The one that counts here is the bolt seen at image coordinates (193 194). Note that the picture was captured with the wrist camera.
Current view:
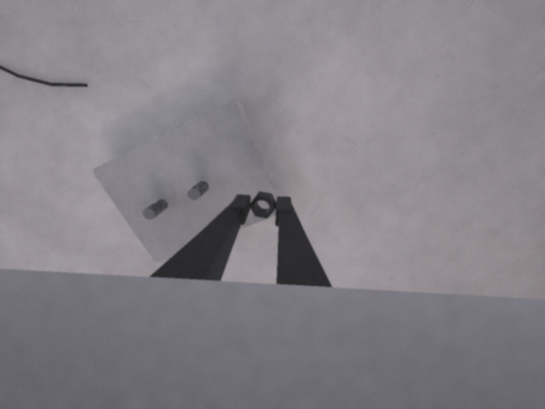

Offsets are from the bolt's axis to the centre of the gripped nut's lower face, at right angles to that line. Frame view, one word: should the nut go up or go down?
up
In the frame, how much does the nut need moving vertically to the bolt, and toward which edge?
1.7 mm, toward the top edge
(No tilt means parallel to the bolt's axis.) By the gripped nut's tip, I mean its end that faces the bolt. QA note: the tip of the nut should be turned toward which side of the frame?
Left
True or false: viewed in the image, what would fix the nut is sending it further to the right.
False
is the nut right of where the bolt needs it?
yes
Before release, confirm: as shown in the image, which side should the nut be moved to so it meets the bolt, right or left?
Left
